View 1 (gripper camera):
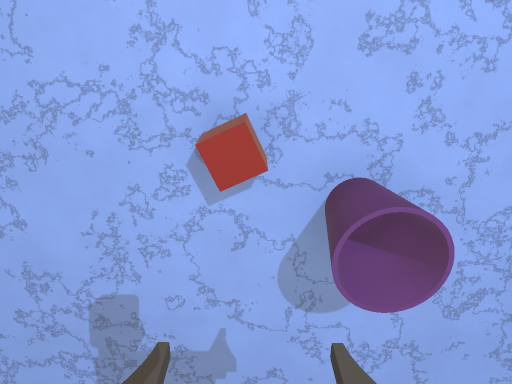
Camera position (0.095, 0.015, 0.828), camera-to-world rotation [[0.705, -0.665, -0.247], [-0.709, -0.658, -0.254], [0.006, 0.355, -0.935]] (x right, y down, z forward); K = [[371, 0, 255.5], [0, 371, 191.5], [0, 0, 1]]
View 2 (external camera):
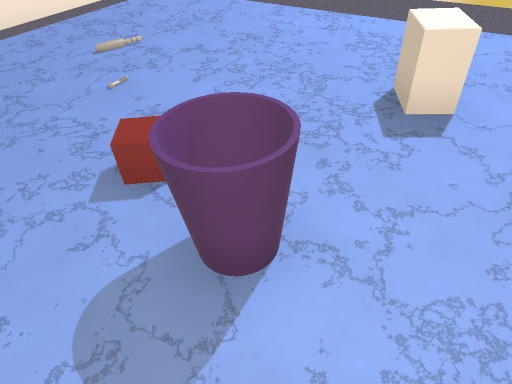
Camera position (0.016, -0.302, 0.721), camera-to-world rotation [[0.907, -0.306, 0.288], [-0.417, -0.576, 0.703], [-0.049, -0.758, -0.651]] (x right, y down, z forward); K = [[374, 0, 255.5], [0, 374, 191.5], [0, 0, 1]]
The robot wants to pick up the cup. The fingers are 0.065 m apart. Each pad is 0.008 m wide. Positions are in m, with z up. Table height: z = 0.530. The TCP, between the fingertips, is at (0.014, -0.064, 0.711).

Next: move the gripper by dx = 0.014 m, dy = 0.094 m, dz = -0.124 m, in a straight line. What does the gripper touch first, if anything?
Nothing

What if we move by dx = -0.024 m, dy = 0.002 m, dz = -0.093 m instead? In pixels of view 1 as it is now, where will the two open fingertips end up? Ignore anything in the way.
(173, 261) and (273, 262)

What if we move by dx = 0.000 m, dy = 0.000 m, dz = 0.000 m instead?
(169, 348) and (330, 349)

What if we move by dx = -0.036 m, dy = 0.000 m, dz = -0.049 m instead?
(146, 318) and (264, 318)

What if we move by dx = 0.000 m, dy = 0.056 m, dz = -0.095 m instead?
(132, 180) and (239, 181)

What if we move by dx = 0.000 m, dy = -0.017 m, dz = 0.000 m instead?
(202, 372) and (358, 372)

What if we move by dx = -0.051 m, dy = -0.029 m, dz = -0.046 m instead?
(168, 367) and (281, 367)

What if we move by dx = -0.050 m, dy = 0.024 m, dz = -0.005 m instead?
(55, 374) and (205, 375)

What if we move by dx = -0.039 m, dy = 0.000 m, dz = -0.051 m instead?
(144, 319) and (260, 319)
